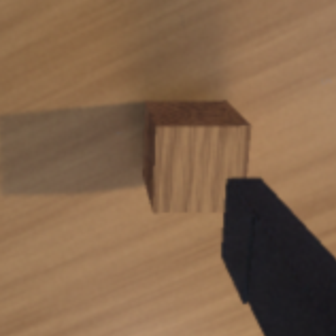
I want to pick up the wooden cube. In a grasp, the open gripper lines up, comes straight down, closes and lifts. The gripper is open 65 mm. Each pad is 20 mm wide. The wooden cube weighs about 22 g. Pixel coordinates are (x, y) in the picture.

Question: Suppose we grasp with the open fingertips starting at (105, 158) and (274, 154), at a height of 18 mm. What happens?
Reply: It's held firmly, and lifts cleanly.
